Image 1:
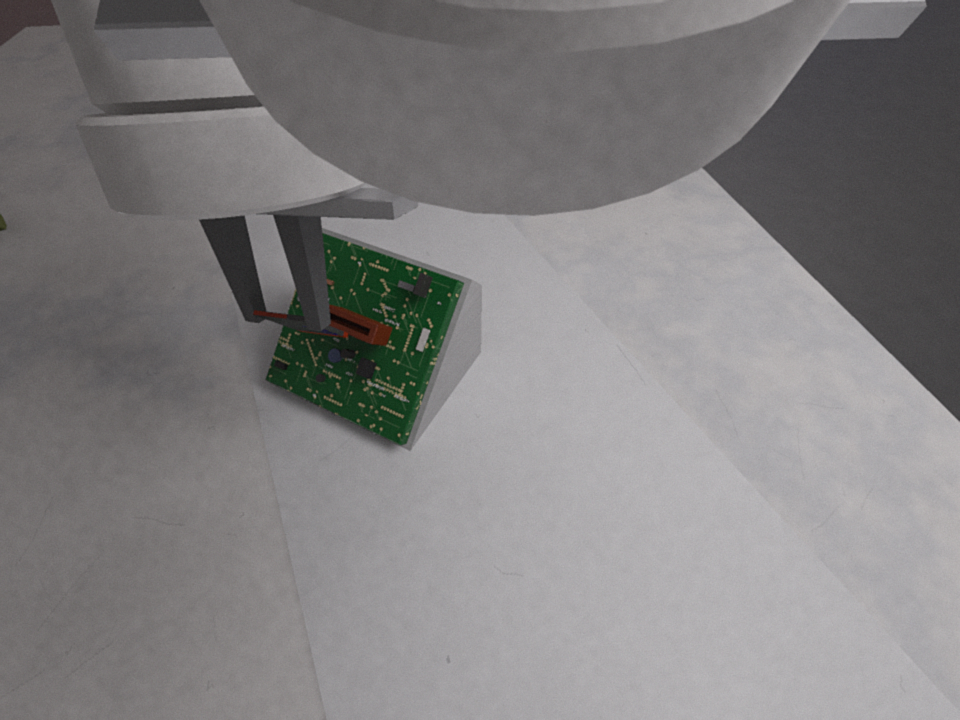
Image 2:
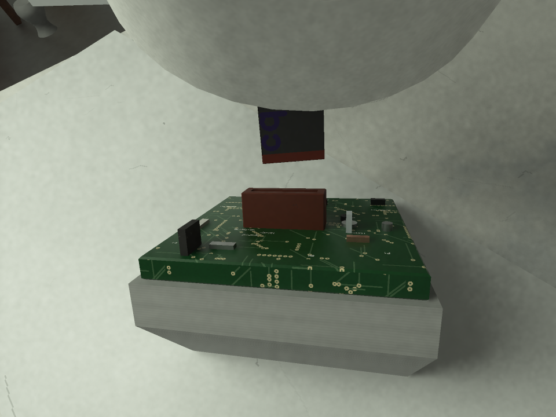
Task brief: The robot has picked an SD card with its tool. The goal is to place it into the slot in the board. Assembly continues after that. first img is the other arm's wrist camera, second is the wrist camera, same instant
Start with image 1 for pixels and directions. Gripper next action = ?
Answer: Tilt the SD card's tail end 7° toward the bottom of the picture and 2° to the far side, pivoting on its leading end. Twist it 13° clockwise, as seen from its tail end. Move the SD card 6 mm toward the top of the picture and 4 mm to the near side. Then push it straight in.
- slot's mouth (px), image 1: x=347, y=323
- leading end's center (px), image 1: x=324, y=332
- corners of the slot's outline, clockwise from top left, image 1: x=326, y=310, x=370, y=328, x=368, y=336, x=324, y=318
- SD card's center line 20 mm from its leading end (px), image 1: x=297, y=322
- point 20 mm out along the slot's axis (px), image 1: x=320, y=318
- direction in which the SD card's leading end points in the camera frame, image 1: [0.25, 0.15, 0.96]
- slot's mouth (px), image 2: x=284, y=190
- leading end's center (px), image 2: x=293, y=161
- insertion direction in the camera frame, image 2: [0.03, 0.96, 0.26]
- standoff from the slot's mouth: 10 mm
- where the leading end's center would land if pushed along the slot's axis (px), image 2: x=293, y=187
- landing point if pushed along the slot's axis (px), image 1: x=337, y=334

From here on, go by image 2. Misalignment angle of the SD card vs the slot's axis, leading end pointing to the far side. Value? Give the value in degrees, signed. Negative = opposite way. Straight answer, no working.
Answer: 8

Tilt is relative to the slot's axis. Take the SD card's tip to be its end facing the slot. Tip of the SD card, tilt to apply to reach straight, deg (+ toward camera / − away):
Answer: 8°

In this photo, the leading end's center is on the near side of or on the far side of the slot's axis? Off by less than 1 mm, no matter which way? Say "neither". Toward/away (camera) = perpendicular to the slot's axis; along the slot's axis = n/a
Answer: far side

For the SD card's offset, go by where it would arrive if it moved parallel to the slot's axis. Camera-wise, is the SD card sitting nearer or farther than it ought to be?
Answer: farther
